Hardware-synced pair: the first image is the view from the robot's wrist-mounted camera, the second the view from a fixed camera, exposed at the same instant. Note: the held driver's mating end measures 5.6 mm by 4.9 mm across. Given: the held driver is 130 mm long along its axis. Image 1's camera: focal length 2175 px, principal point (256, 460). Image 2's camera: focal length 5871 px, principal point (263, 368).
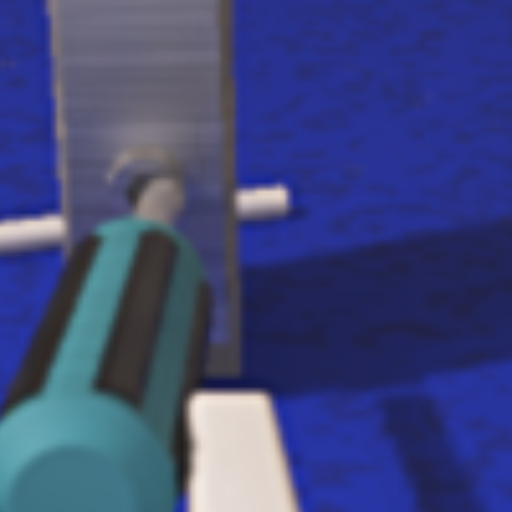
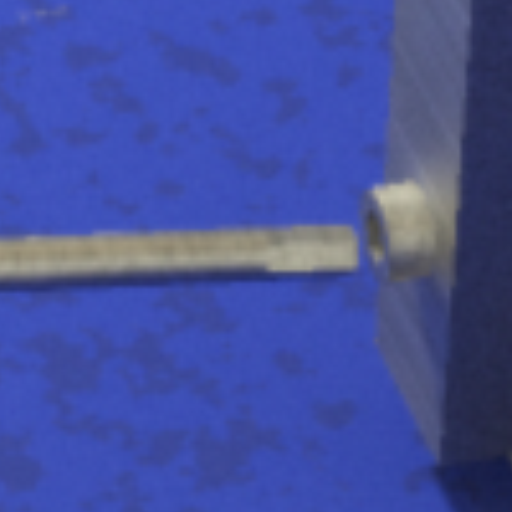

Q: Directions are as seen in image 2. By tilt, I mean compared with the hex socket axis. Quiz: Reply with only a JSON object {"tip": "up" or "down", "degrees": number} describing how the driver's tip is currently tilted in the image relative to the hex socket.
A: {"tip": "down", "degrees": 7}
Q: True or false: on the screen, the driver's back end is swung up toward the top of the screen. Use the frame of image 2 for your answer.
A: True
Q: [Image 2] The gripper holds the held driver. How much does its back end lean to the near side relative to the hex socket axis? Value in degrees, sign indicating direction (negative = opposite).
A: +4
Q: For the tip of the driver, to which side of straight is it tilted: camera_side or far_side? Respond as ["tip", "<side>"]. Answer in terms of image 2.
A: ["tip", "far_side"]
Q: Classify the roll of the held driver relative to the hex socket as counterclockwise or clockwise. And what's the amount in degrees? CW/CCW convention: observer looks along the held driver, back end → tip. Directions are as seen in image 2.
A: Can't tell exactly from this view: probably between 29° clockwise and 1° counterclockwise. A closer look or another angle would help.
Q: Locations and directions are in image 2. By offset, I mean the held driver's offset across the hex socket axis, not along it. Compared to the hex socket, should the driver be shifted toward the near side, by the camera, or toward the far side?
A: Toward the far side, 2.3 mm.
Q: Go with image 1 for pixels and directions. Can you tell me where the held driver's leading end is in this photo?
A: (163, 195)
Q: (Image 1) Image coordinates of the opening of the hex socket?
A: (146, 193)
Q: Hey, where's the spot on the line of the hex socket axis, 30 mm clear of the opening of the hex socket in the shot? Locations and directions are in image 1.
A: (139, 269)
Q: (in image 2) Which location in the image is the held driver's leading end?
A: (352, 250)
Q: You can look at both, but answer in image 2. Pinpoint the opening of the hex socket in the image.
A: (374, 236)
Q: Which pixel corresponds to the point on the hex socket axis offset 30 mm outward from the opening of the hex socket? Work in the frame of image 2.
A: (100, 283)
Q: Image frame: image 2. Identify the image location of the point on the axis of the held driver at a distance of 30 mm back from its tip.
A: (76, 262)
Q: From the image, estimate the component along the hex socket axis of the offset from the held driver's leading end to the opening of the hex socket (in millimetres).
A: 3.4 mm
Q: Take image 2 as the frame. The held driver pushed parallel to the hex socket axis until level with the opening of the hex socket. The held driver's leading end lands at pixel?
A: (382, 245)
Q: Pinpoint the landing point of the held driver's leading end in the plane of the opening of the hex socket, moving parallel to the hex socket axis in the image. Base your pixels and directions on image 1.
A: (163, 188)
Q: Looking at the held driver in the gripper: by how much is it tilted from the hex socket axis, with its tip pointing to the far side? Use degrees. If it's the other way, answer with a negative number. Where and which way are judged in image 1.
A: +7
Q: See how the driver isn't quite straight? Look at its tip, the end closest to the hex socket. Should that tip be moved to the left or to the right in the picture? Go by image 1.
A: Left
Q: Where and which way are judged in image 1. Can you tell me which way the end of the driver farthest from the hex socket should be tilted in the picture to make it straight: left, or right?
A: Right
